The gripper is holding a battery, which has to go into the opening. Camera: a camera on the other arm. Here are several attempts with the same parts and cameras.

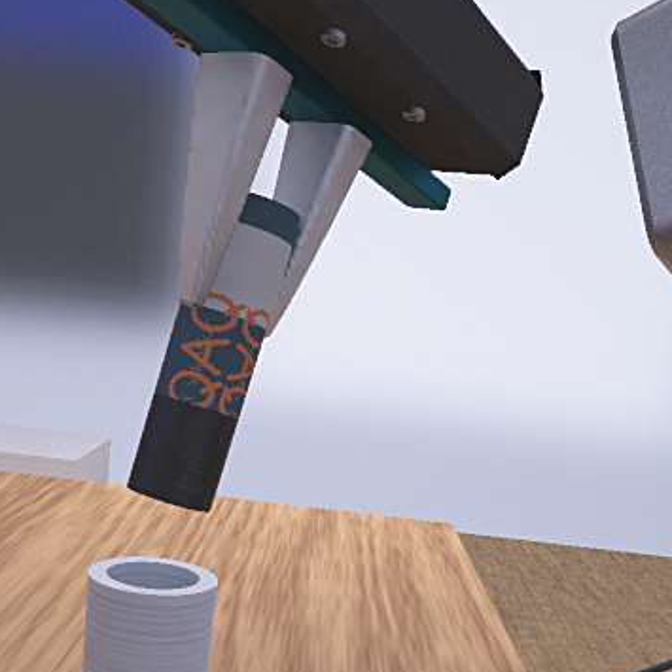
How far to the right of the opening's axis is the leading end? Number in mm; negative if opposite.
2

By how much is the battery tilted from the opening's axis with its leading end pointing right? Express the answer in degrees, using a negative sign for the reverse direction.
-12

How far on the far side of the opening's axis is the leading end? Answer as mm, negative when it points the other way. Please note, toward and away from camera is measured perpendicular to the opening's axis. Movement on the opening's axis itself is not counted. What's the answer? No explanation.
-2

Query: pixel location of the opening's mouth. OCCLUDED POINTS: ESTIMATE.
(153, 574)

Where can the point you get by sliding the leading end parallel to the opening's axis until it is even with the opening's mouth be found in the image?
(161, 577)

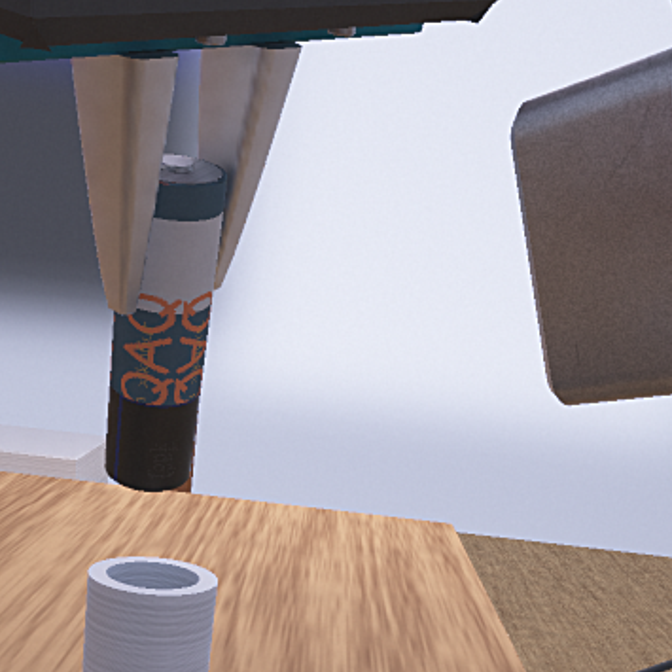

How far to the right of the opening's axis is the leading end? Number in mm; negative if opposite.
-3

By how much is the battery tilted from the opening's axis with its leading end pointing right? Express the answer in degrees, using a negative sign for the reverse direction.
-1

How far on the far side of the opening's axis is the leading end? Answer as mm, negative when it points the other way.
5

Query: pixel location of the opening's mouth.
(153, 574)

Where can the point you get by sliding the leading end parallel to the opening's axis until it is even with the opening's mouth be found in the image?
(140, 568)

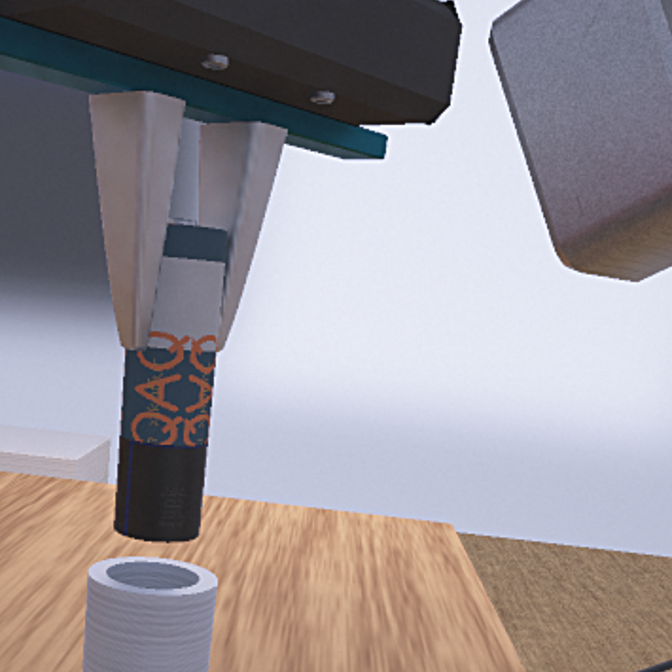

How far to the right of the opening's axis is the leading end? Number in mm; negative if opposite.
0

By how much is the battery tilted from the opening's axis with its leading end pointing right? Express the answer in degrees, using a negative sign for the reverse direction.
0

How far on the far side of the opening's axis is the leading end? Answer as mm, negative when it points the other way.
0

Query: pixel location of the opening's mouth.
(153, 574)

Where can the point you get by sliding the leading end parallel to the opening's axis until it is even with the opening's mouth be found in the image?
(153, 574)

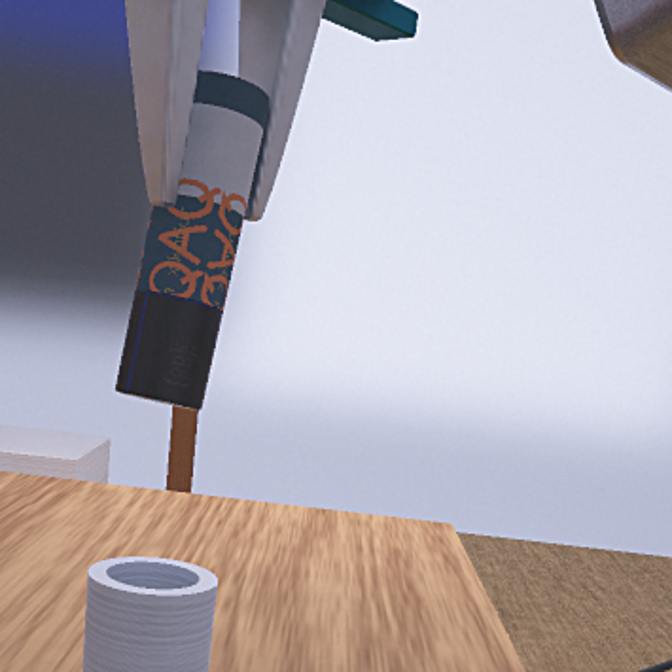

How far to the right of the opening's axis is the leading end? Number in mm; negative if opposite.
-2

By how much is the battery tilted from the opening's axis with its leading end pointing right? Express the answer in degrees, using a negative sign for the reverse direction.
-8

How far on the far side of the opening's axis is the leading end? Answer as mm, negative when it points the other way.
2

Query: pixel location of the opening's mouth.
(153, 574)

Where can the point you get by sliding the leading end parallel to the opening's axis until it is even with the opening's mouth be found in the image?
(144, 571)

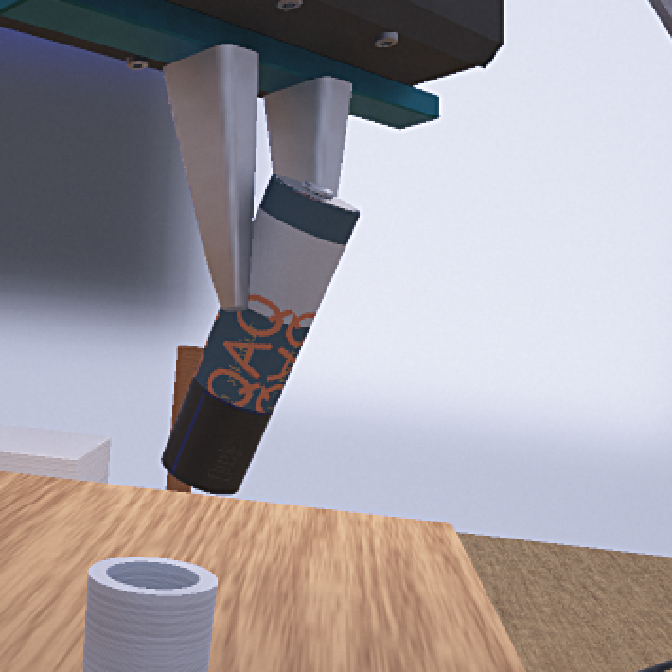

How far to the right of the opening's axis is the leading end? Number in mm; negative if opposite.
9

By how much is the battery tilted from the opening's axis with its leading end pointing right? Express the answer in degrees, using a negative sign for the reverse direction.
-16

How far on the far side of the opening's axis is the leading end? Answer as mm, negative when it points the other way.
10

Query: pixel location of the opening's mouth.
(153, 574)

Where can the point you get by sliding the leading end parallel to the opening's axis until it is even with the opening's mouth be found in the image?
(191, 566)

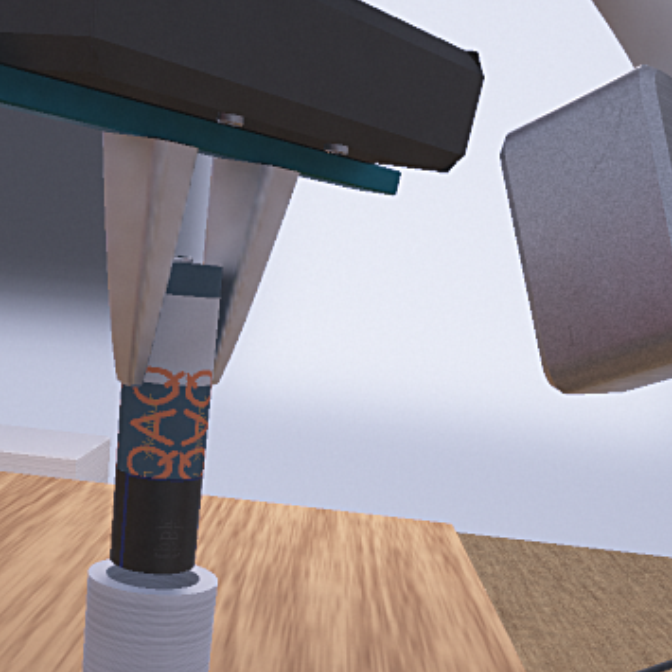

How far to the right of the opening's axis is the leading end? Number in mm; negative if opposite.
0

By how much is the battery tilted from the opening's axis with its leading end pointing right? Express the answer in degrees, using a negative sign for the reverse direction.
0

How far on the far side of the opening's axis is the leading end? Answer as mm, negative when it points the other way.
-1

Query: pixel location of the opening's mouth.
(153, 574)

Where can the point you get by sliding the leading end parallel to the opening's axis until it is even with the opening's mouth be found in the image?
(151, 575)

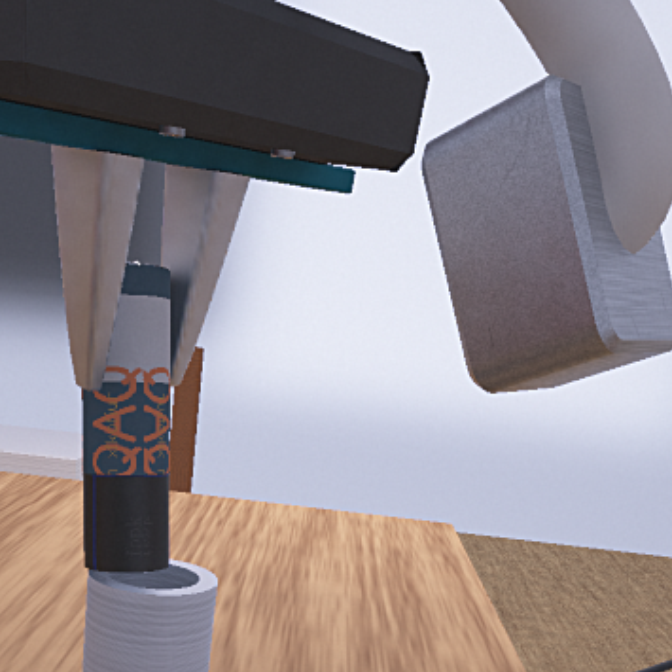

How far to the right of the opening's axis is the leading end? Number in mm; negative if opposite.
-7

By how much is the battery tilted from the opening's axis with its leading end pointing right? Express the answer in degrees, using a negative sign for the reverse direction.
4

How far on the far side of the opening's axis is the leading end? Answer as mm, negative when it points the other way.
0

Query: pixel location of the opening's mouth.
(153, 574)

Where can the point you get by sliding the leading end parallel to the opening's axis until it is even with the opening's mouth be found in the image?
(126, 573)

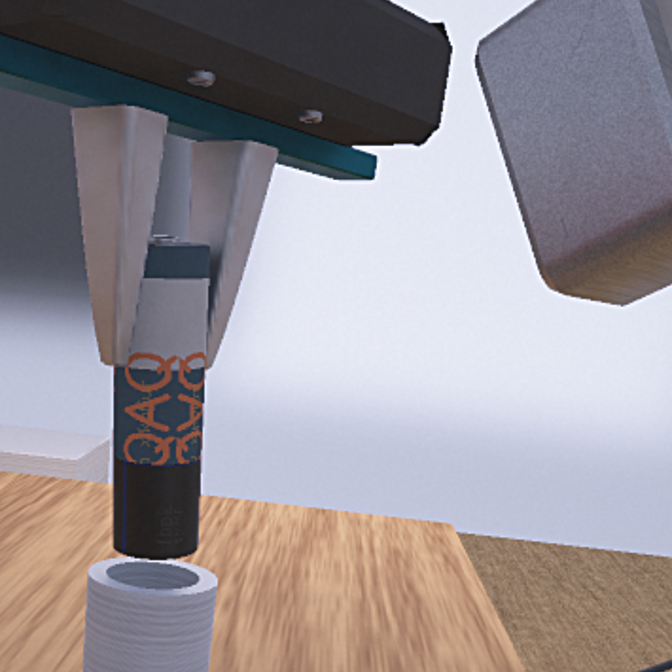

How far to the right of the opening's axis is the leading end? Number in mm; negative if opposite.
0

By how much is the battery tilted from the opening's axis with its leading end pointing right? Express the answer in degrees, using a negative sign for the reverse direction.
3

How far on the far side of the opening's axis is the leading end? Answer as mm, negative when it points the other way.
0

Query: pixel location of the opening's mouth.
(153, 574)

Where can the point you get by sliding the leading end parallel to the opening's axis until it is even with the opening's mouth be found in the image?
(153, 575)
